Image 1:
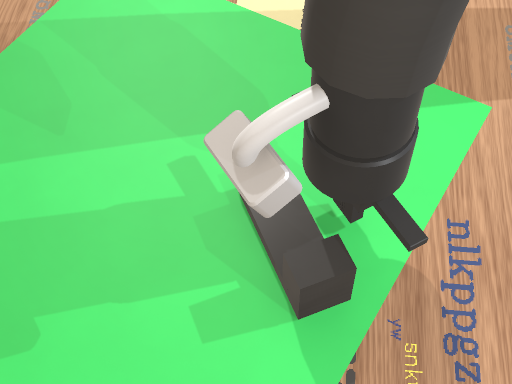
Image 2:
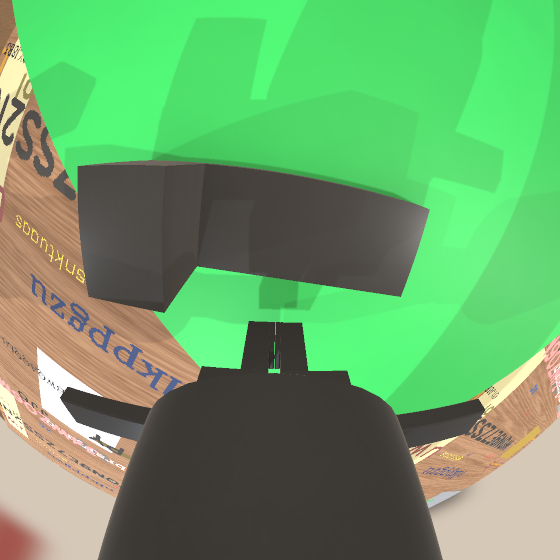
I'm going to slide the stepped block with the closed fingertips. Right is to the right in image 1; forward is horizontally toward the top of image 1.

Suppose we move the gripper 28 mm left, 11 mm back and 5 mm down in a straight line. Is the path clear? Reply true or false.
false
